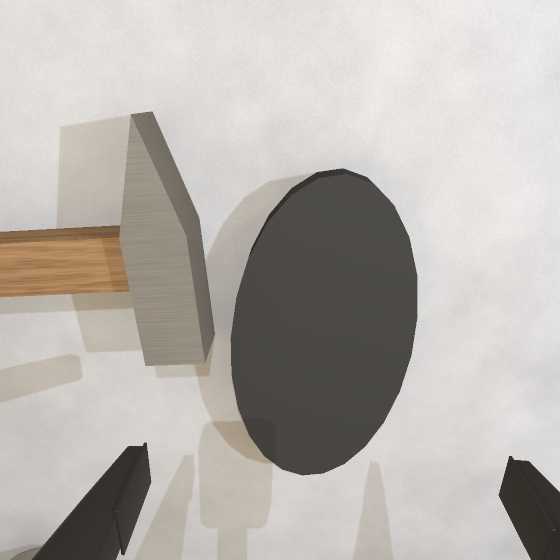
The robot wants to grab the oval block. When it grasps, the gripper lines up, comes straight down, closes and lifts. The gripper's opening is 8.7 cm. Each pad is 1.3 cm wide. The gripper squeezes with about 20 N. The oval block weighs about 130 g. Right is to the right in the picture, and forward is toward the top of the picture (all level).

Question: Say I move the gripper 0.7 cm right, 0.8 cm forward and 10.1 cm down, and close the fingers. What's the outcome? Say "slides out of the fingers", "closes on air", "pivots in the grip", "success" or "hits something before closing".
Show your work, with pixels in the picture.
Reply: Open fingertips: (230, 279) and (426, 285)
Their height above the table: 0.8 cm
Way in: clear.
The fingers overlap it by 0.7 cm from their tips.
Width at the pads: 7.8 cm
Once gripped, the pads press on it about 10° from head-on.
Weight: about 130 g
Center of mass: (320, 338), 2.9 cm horizontally from the middle of where it's gripped
The pads can hold that.
Answer: success
